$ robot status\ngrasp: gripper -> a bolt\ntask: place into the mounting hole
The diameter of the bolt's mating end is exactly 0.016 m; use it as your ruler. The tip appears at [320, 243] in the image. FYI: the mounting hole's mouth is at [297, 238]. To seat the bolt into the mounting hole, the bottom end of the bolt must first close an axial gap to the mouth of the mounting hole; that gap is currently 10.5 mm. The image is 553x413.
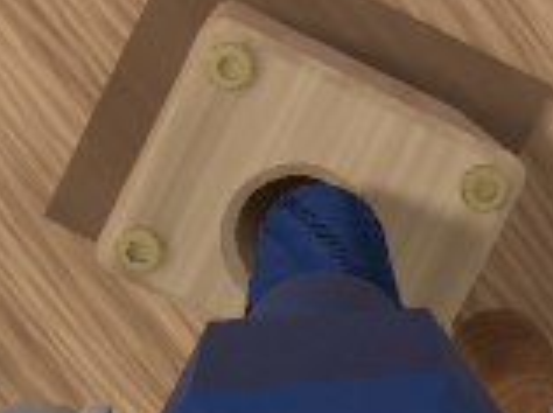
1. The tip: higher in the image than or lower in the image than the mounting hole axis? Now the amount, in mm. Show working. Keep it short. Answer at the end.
Tip at [320, 243], mounting hole at [297, 238]
Gap along the axis ≈ 10.5 mm
Pushed straight in, it lands at [316, 224]
Its miss has a component of 14.4 px up in the image
Scale that way ≈ 7.27 px/mm
Offset = 14.4 / 7.27 = 2.0 mm
So: Higher, 2.0 mm
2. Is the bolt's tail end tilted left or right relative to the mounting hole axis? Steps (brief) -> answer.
Tip at [320, 243]
50 mm back along its center line: [326, 382]
If it were straight, that would be at [352, 384]
The difference has a component of 26.1 px left
At about 11.91 px/mm, that's 26.1 / 11.91 = 2.2 mm
Its tail end leans asin(2.2 / 50) = 3° that way, so its tip points right
So: Left
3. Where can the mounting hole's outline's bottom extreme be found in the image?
[298, 298]
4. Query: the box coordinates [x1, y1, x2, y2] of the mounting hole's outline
[234, 177, 360, 298]
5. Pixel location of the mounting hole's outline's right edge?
[360, 237]
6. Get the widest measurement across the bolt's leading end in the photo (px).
117 px
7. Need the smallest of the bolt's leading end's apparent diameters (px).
111 px
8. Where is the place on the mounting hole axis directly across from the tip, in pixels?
[300, 258]
